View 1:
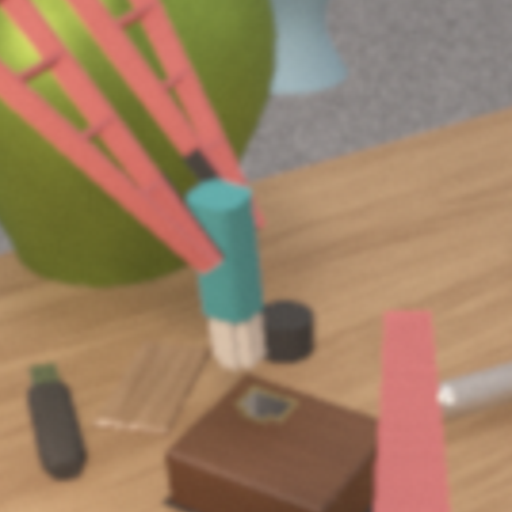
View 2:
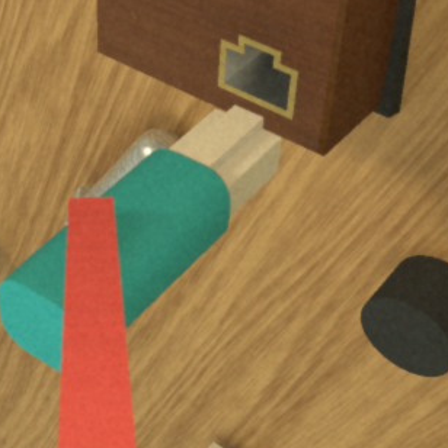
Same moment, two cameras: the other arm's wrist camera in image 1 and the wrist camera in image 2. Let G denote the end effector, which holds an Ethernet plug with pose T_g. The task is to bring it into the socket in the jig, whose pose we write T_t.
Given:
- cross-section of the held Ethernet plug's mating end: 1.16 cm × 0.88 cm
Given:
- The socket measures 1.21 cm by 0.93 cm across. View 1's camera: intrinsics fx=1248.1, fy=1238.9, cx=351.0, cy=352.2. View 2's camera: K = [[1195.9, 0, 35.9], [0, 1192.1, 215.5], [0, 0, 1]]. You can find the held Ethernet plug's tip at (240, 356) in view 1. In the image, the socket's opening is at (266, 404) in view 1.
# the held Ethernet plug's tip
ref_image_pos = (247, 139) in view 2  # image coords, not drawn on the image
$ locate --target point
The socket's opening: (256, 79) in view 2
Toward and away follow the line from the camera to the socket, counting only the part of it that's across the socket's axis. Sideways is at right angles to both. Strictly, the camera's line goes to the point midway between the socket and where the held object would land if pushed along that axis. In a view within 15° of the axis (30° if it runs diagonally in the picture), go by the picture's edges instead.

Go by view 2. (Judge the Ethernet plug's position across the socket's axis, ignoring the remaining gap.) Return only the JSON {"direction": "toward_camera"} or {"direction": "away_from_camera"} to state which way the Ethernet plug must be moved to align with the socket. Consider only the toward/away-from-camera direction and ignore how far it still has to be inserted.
{"direction": "away_from_camera"}
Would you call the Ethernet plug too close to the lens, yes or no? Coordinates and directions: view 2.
Yes
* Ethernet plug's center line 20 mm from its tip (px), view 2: (169, 209)
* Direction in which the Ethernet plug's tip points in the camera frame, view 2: [0.65, -0.54, 0.54]
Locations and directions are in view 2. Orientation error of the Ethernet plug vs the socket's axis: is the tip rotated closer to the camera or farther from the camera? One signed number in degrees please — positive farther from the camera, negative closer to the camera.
1
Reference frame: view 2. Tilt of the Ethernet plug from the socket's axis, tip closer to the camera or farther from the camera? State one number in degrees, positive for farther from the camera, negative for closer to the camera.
1
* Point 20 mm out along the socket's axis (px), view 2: (181, 140)
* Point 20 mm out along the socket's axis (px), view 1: (261, 344)
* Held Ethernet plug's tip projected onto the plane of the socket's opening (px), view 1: (243, 395)
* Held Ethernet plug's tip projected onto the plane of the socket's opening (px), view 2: (296, 97)
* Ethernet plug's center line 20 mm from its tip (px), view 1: (232, 293)
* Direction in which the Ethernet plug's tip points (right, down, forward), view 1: [0.05, 0.80, 0.59]
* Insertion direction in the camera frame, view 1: [0.02, 0.80, 0.60]
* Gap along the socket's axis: 13.4 mm
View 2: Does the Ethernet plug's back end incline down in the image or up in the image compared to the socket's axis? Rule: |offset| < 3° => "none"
none
